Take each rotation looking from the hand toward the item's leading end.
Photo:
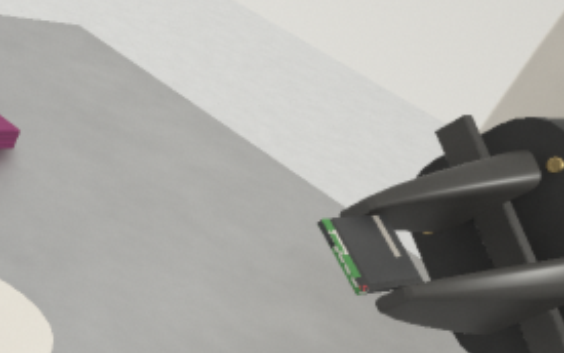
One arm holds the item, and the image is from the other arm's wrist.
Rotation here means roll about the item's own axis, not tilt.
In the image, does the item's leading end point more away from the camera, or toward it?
toward
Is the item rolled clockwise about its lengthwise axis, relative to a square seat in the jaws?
yes
